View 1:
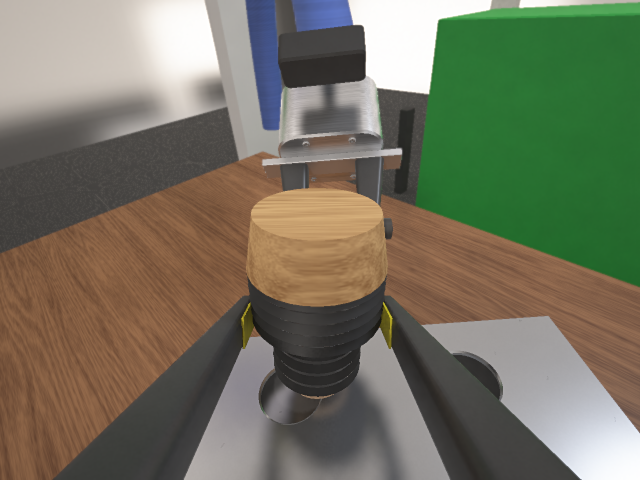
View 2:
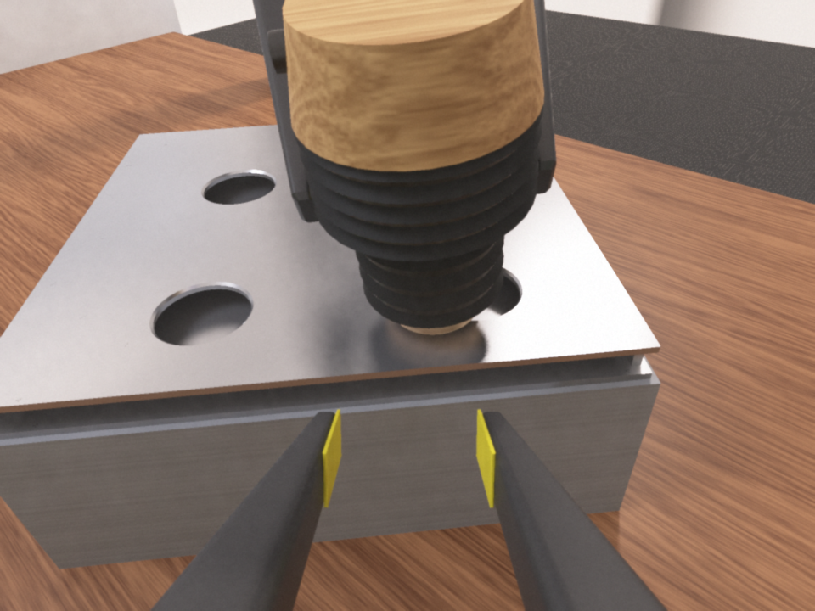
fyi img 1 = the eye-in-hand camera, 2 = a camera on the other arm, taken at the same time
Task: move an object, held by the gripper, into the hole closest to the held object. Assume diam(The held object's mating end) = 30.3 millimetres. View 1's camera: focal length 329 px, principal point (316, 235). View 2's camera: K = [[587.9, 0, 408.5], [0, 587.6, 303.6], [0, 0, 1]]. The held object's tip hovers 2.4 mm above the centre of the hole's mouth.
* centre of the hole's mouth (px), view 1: (290, 391)
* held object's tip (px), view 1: (316, 373)
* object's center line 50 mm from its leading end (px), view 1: (316, 294)
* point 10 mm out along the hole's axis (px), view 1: (288, 379)
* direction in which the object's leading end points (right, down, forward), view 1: [0.00, 0.89, 0.46]
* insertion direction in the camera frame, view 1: [0.07, 0.81, 0.58]
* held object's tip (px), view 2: (434, 299)
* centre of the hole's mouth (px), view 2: (473, 288)
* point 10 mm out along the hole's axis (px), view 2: (473, 263)
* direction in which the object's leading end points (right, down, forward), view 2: [0.10, 0.68, 0.73]
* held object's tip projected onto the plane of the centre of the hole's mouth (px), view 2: (434, 305)
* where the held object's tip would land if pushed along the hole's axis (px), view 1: (317, 376)
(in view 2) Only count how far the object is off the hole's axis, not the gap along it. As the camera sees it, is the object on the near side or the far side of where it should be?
the near side
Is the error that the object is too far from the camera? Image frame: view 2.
No
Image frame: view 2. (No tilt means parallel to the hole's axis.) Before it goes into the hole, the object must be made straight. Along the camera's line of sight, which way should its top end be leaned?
Away from the camera
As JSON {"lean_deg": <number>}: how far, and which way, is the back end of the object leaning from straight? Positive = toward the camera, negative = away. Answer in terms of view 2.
{"lean_deg": 9}
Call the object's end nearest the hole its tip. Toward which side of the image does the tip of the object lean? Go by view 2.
Right
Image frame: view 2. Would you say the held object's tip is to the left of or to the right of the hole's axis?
left
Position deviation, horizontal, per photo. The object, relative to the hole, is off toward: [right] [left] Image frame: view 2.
Left
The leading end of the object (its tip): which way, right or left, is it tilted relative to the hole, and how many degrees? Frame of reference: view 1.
Left, 5°
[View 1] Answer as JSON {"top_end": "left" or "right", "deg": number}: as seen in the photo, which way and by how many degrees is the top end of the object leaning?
{"top_end": "right", "deg": 5}
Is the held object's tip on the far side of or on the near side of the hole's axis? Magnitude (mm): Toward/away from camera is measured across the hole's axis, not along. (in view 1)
far side, 4.9 mm
